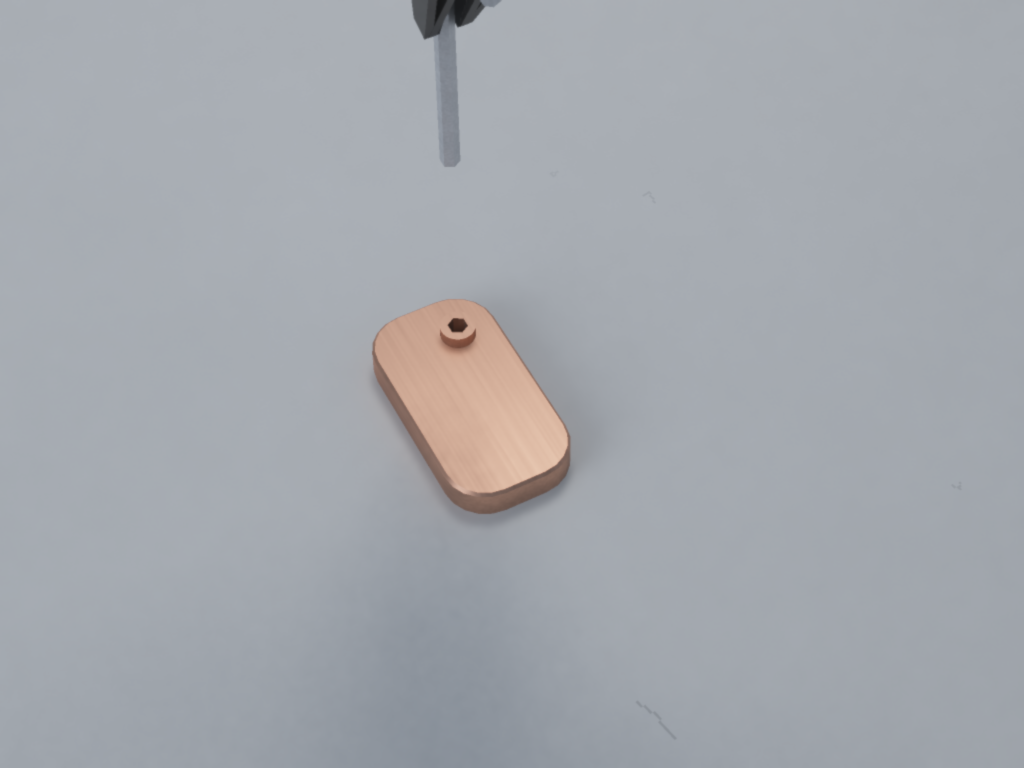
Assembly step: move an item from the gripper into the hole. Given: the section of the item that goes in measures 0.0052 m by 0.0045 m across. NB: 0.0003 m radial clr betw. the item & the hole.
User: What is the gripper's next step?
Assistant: It's lined up and straight, so push it straight in.
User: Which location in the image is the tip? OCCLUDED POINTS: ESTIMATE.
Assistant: (450, 161)
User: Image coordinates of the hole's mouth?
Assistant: (457, 325)
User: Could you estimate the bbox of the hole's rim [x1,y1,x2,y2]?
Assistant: [447, 318, 467, 332]
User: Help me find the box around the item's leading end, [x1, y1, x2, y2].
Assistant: [440, 154, 459, 167]
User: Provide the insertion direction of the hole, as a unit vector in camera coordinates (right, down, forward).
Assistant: [0.01, 0.60, 0.80]
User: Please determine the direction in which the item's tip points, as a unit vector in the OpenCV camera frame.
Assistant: [0.01, 0.60, 0.80]
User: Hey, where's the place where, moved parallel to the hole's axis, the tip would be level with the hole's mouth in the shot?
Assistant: (457, 325)
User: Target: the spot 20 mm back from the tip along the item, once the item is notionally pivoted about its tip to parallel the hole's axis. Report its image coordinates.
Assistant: (447, 103)
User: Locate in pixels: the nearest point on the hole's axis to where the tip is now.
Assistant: (450, 161)
